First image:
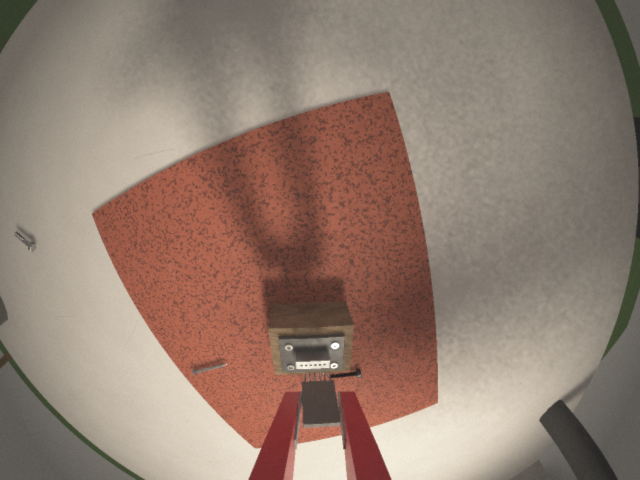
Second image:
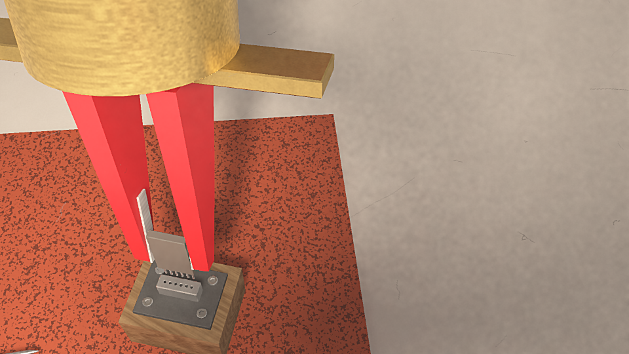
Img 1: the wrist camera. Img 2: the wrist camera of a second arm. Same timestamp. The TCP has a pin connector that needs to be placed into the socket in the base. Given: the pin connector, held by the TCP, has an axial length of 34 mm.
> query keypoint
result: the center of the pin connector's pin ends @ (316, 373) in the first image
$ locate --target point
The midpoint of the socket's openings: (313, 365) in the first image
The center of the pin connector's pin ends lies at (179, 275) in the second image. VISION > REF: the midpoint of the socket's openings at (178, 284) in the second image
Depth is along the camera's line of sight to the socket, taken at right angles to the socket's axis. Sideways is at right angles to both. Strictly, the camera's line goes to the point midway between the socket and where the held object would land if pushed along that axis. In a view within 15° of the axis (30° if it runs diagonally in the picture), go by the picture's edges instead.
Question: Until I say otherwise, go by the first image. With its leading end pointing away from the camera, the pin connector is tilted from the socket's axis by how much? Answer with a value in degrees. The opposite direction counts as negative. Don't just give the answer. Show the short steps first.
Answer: If it were straight, the pin connector would be seen about 48° from end-on
It's seen about 46° from end-on
Its rear end leans 48 - 46 = 2° toward the camera, so its leading end points away from the camera
Answer: 2

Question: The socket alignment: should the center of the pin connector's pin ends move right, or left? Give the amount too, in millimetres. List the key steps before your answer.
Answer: Leading end at (316, 373), socket at (313, 365)
Gap along the axis ≈ 7.7 mm
Pushed straight in, it lands at (316, 363)
Its miss has a component of 3.1 px right
Scale that way ≈ 1.81 px/mm
Offset = 3.1 / 1.81 = 1.7 mm
Answer: left, 1.7 mm

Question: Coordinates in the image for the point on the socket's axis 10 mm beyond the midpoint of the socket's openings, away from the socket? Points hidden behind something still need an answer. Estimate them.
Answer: (314, 378)

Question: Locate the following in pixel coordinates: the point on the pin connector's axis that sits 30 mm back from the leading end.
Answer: (321, 418)

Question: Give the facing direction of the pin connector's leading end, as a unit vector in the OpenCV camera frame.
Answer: [-0.07, -0.28, 0.96]

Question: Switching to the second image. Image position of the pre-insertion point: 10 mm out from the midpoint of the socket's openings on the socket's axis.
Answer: (174, 274)

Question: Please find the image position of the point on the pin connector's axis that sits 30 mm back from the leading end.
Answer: (168, 241)

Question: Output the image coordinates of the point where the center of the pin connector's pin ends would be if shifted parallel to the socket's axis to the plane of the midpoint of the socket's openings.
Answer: (182, 282)
